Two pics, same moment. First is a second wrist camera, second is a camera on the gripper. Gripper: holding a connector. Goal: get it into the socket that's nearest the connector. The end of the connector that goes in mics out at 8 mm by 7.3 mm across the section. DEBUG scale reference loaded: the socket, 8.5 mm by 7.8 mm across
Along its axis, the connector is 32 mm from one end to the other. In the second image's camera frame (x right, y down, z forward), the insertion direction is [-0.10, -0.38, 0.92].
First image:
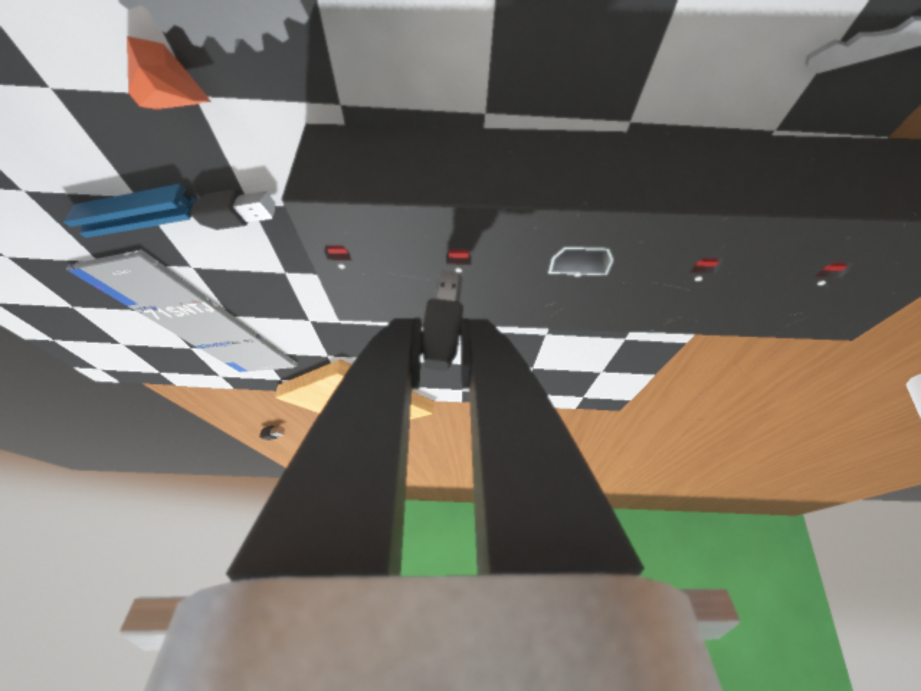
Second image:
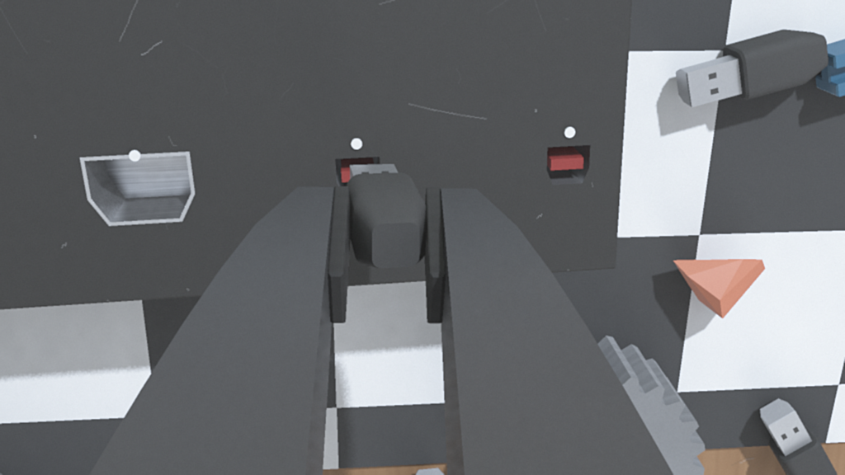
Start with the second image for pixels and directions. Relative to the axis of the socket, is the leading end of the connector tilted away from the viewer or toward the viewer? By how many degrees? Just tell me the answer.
Away, 1°
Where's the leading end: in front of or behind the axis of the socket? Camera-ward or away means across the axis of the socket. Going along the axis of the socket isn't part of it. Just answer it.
In front
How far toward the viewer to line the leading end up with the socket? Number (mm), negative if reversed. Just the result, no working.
-1.0
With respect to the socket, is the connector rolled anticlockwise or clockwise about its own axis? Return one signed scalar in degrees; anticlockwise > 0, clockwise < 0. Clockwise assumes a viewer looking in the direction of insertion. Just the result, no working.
-3
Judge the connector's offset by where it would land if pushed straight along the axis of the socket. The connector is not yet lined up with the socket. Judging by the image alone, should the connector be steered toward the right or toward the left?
Toward the left
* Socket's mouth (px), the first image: (458, 257)
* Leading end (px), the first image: (450, 277)
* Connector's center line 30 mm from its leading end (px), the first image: (437, 360)
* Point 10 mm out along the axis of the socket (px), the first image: (456, 281)
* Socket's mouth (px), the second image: (358, 177)
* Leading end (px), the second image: (371, 183)
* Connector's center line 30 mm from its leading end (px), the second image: (394, 241)
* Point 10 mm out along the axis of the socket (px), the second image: (360, 194)
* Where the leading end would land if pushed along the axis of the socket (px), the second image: (370, 170)
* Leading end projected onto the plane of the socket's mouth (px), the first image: (451, 259)
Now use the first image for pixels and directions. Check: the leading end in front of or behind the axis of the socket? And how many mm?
Behind, 1.3 mm
